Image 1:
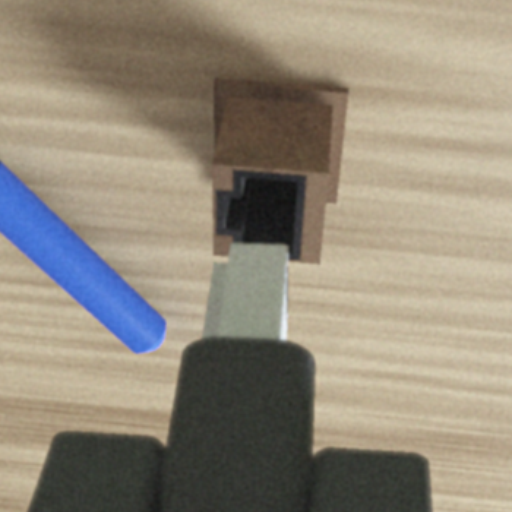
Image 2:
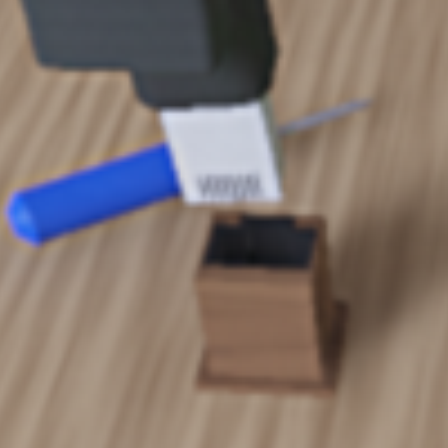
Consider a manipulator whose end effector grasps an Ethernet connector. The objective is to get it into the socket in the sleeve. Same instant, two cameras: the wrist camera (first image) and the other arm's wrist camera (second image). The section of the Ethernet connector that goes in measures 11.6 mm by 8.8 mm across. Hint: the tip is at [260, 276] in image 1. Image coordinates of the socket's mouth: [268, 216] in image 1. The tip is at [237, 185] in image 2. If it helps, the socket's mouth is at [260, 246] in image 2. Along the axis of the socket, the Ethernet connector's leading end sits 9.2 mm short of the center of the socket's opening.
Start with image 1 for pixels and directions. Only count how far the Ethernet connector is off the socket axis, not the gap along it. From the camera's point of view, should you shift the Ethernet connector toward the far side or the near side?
The near side
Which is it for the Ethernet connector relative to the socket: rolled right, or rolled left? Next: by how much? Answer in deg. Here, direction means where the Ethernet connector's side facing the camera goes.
Left, 2.4 degrees
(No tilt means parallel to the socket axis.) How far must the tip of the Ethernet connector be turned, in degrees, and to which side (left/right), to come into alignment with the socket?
1.8 degrees, right
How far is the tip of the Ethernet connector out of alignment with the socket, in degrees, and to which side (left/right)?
1.8 degrees, left
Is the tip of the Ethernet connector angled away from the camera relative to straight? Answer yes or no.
no
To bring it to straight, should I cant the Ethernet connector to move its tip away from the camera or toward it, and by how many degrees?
Tip away from the camera, 4.8°
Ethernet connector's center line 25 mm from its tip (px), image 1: [242, 463]
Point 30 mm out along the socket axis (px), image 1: [241, 405]
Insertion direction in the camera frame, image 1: [0.07, -0.65, 0.75]
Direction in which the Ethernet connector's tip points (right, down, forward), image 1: [0.05, -0.72, 0.69]
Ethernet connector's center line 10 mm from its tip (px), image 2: [219, 115]
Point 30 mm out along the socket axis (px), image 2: [230, 29]
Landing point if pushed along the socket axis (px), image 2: [246, 245]
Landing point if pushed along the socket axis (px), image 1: [267, 228]
